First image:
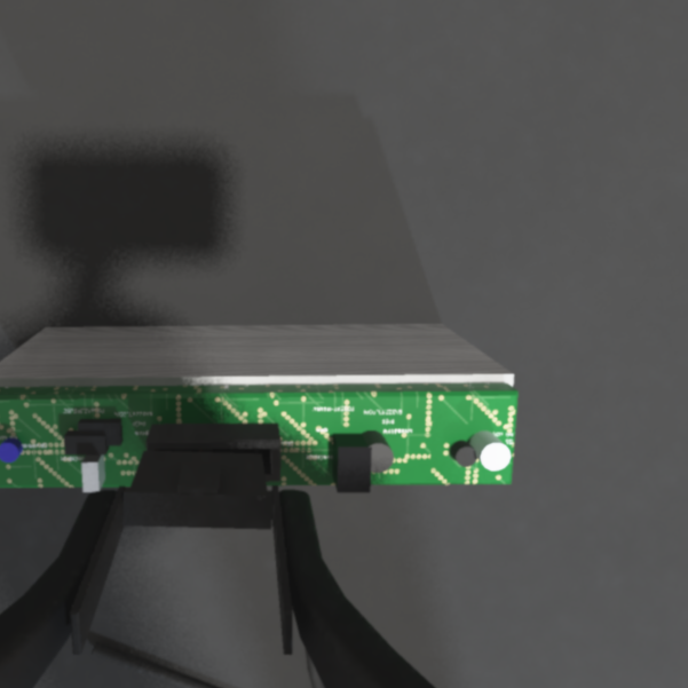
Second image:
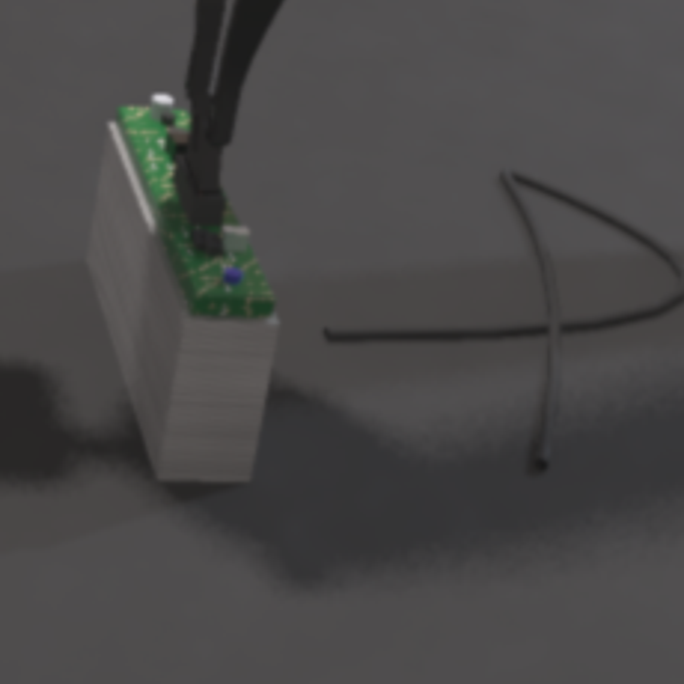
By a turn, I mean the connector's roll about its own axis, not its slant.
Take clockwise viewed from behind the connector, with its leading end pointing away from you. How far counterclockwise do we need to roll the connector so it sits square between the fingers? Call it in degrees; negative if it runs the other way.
3
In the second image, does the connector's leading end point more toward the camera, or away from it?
Away
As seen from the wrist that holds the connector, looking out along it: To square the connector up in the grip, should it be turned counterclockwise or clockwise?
Counterclockwise
